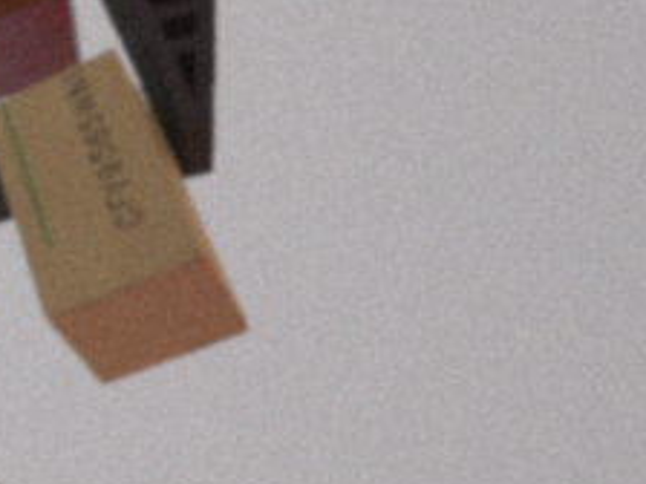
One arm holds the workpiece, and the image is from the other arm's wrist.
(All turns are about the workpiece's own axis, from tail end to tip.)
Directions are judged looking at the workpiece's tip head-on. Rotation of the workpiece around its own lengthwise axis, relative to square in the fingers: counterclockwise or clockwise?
counterclockwise
